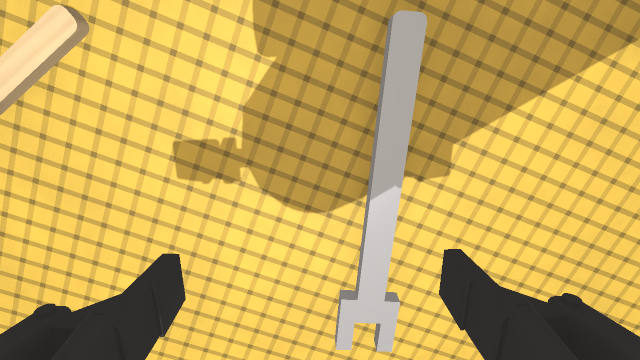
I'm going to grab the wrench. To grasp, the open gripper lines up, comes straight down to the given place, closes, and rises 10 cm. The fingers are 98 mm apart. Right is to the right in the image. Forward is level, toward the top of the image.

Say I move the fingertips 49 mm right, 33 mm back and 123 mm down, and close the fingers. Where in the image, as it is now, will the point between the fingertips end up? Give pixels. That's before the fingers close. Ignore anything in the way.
(375, 220)

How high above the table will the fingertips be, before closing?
9 mm

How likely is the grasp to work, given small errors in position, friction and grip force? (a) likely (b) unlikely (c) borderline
a
